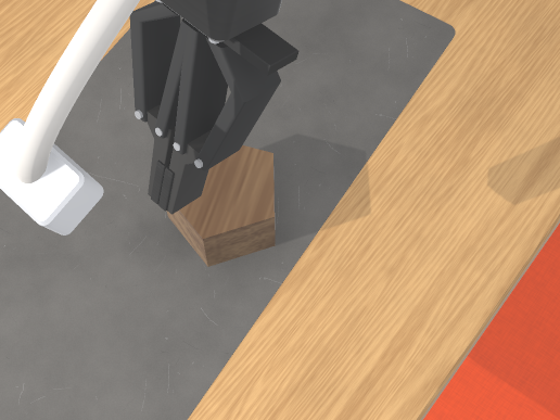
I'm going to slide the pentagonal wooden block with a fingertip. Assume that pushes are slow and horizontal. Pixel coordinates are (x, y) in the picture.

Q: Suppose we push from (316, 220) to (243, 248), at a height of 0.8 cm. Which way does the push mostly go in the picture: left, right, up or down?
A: left

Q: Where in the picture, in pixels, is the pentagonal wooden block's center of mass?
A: (225, 200)

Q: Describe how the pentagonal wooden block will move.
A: It slides, and turns clockwise by about 30° (seen from above).
